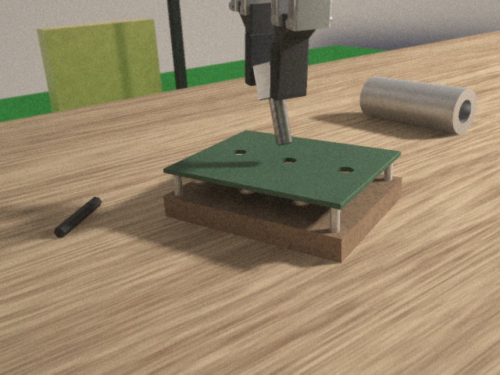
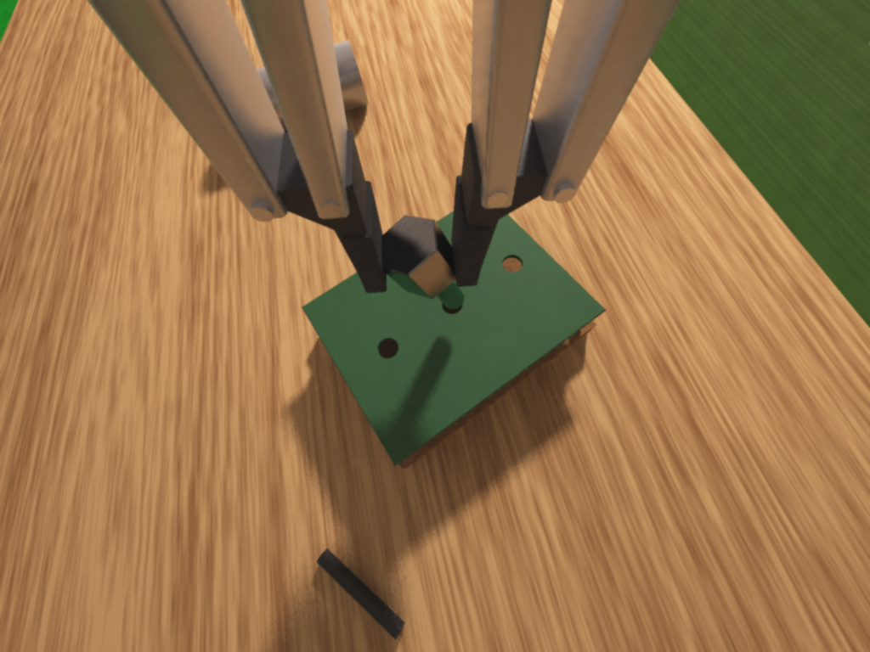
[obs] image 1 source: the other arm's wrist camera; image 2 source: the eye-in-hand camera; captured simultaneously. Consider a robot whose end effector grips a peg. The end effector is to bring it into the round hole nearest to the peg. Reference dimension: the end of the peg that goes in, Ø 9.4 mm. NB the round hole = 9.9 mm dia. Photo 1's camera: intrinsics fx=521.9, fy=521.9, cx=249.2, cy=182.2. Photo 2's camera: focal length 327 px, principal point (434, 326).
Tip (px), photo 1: (284, 144)
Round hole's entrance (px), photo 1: (288, 160)
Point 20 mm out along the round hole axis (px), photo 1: (287, 128)
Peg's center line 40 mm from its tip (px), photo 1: (272, 75)
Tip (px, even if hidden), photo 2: (454, 299)
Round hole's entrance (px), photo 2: (452, 304)
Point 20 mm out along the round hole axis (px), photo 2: (449, 284)
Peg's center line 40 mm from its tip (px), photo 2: (416, 254)
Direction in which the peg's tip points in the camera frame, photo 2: [0.37, 0.30, 0.88]
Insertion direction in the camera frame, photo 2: [0.09, 0.36, 0.93]
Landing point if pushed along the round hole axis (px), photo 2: (455, 309)
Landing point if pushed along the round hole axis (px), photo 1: (285, 162)
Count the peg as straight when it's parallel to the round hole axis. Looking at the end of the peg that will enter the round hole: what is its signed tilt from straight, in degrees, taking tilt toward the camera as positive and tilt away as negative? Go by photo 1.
14°
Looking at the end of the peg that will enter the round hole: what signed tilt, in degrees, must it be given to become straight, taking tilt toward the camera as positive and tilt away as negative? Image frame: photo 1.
-14°
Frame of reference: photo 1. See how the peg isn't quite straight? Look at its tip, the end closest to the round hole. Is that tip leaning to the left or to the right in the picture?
Right
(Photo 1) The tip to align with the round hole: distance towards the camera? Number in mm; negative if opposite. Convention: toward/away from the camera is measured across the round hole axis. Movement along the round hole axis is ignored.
-2.6
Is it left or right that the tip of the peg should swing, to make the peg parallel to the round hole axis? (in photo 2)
Left
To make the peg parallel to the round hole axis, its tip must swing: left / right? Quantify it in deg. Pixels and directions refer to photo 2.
Left, 16°
